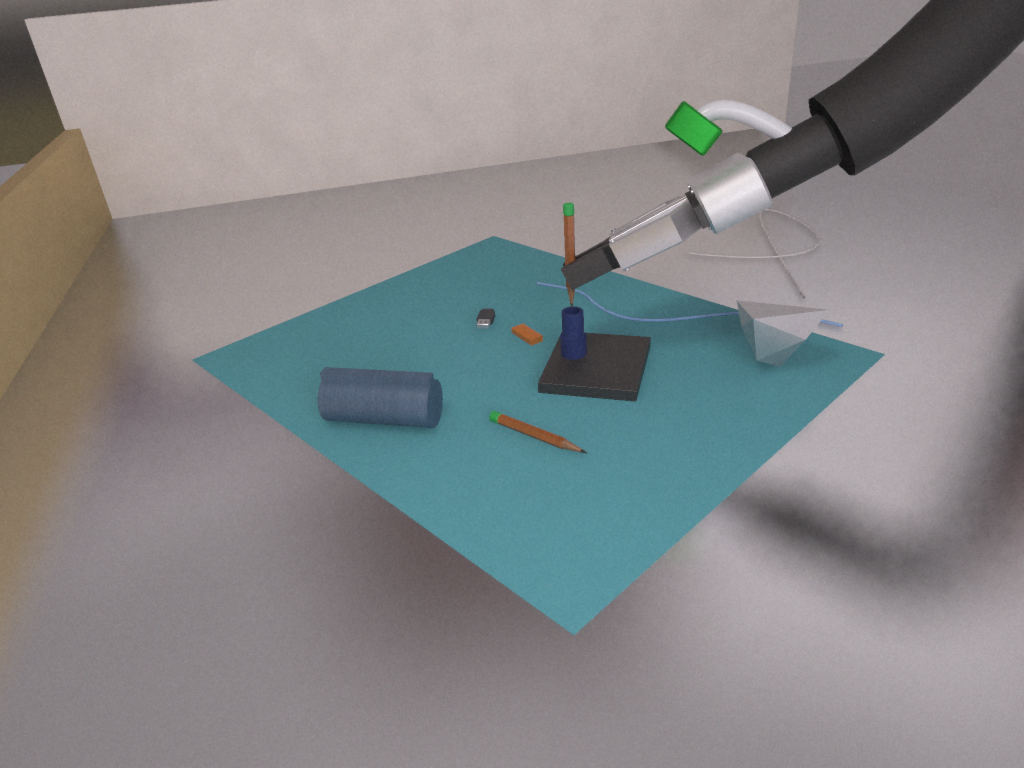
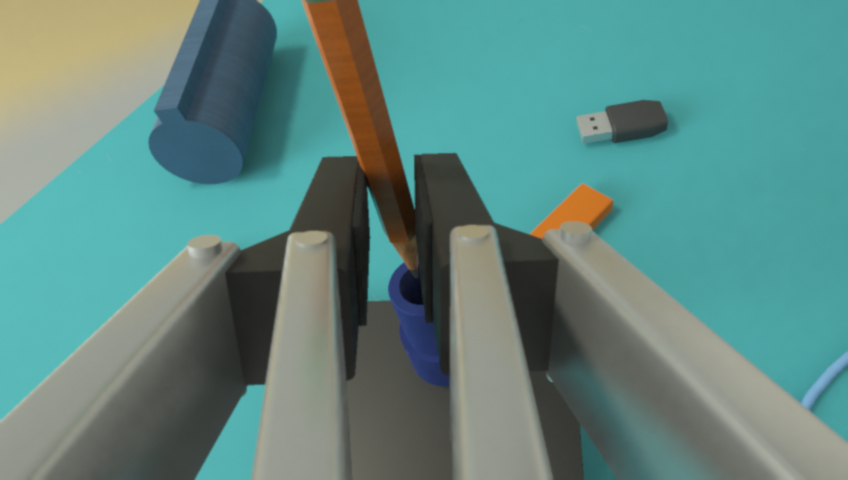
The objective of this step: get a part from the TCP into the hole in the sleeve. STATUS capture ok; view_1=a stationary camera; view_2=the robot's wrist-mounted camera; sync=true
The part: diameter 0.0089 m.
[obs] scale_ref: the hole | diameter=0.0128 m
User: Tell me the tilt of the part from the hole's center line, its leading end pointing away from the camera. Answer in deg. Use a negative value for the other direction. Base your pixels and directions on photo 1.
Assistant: -1.1

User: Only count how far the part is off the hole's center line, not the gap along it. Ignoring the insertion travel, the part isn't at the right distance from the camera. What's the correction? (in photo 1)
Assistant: Move it farther from the camera.

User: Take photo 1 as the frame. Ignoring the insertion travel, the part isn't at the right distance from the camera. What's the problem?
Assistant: It's too close to the camera.
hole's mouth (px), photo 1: x=572, y=310
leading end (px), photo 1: x=571, y=308
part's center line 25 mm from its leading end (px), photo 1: x=570, y=281
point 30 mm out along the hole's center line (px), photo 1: x=571, y=278
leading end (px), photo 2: x=416, y=276
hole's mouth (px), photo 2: x=422, y=283
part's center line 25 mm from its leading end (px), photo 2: x=397, y=217
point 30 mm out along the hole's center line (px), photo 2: x=398, y=214
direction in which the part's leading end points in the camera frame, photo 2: [0.16, 0.59, 0.79]
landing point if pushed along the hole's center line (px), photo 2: x=418, y=282
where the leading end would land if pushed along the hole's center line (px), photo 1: x=571, y=311
